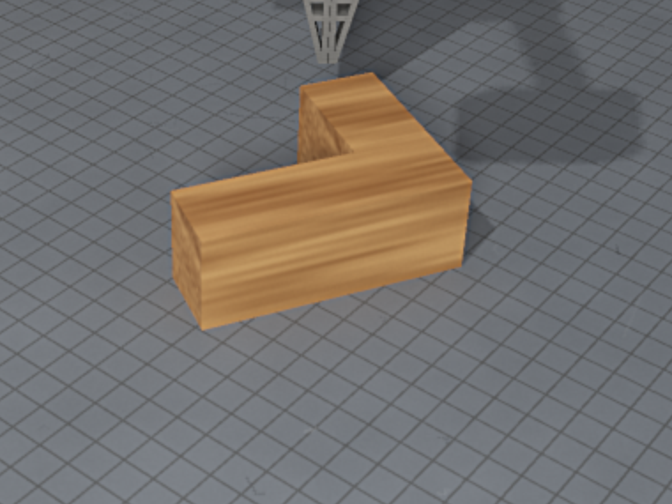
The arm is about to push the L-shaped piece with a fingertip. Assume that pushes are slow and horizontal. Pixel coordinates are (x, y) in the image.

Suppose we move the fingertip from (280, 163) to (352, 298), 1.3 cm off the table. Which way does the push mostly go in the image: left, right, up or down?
down

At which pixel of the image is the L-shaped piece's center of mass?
(334, 203)

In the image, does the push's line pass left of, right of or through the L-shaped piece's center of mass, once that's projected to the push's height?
Left of it

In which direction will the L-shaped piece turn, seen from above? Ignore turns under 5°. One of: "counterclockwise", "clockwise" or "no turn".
counterclockwise
